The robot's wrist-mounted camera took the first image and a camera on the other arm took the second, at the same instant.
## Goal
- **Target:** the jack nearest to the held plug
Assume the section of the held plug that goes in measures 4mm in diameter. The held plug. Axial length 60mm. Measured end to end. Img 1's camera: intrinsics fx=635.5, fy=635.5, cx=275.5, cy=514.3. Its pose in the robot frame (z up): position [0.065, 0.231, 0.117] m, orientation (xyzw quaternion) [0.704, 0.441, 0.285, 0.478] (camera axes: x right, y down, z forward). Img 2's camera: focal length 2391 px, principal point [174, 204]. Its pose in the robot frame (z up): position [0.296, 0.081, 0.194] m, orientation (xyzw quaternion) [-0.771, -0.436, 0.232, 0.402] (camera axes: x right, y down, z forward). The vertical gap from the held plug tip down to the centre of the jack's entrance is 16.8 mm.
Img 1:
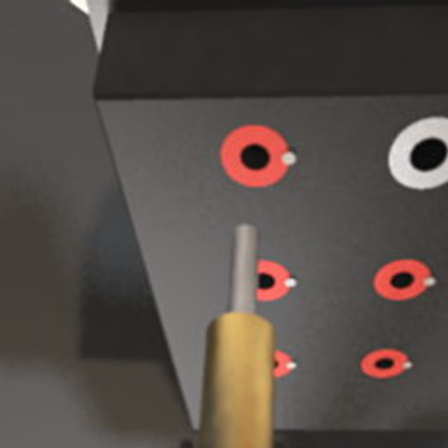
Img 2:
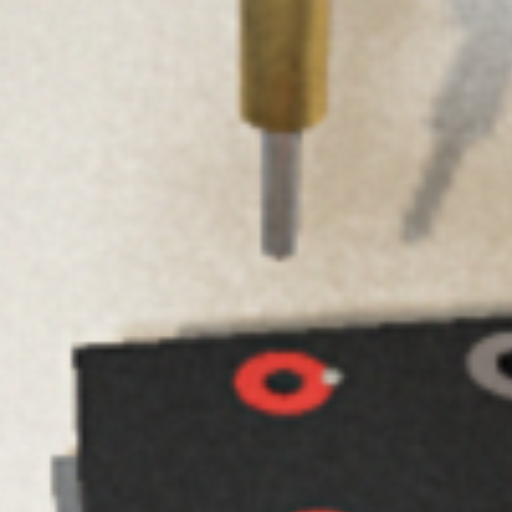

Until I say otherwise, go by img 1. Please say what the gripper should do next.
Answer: Shift the held plug 0.8 mm right and 1.2 mm to the far side. Then slide it straight in.
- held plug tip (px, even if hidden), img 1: [246, 232]
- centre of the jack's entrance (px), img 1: [255, 157]
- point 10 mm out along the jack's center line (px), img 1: [253, 205]
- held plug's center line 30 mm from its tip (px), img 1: [237, 414]
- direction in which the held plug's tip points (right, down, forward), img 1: [0.02, -0.92, 0.38]
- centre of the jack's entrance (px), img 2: [283, 382]
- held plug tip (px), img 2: [278, 252]
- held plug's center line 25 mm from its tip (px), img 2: [283, 50]
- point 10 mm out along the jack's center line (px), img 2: [285, 309]
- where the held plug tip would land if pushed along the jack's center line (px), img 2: [276, 375]
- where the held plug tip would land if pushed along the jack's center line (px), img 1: [250, 150]
